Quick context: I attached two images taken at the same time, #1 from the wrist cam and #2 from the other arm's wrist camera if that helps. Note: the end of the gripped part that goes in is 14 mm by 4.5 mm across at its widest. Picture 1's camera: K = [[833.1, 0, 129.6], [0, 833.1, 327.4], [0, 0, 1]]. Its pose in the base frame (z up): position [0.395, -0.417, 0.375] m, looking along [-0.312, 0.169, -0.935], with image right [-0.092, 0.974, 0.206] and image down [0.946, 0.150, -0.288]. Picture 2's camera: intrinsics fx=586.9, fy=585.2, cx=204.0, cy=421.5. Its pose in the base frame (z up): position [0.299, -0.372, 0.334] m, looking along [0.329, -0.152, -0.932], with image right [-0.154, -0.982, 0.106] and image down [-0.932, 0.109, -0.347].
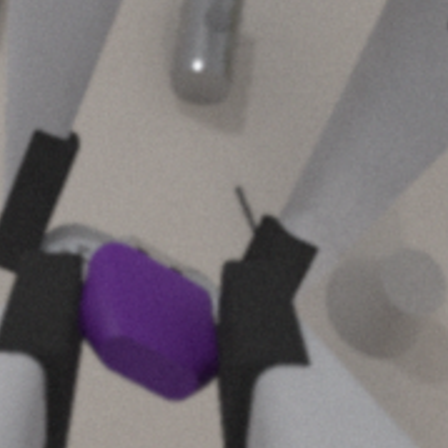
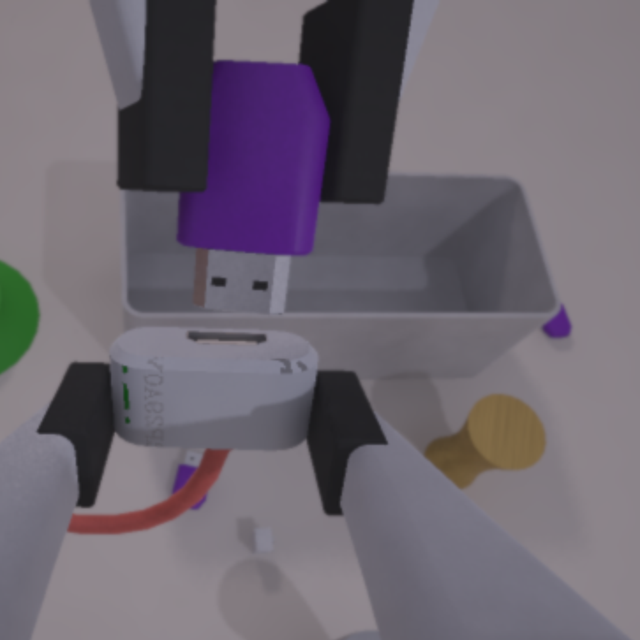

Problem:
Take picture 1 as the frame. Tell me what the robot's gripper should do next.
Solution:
Swing the gripped part's back end 8° right and 7° towards the camera, pivoting on its tip. Roll it 7° counterclockwise, as seen from its back end. Move the gripped part 8.2 mm left and 12.9 mm away from the camera. Then guide it straight in.
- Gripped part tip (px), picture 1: (152, 260)
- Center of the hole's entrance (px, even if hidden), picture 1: (115, 322)
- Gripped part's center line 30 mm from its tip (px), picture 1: (148, 358)
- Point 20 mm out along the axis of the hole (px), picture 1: (122, 366)
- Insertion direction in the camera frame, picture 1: [-0.07, -0.34, 0.94]
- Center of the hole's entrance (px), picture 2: (227, 338)
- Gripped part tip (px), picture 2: (238, 309)
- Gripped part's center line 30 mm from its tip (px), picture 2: (258, 88)
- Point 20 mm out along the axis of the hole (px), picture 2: (232, 229)
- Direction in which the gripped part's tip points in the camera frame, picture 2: [-0.07, 0.93, 0.37]
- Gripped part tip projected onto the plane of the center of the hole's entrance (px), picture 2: (233, 376)
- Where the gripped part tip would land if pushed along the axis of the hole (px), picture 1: (146, 242)

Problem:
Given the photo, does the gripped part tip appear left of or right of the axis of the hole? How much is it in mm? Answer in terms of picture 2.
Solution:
Right, 1.6 mm

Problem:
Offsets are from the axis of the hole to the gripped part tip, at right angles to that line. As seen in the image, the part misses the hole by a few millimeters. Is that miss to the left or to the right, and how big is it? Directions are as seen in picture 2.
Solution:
To the right, 1.6 mm

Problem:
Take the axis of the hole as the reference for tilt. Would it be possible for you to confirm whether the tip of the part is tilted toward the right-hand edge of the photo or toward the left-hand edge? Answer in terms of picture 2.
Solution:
It is tilted toward the left-hand edge.

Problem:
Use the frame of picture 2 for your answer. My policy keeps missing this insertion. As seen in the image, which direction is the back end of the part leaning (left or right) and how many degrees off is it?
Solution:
Right, 2 degrees
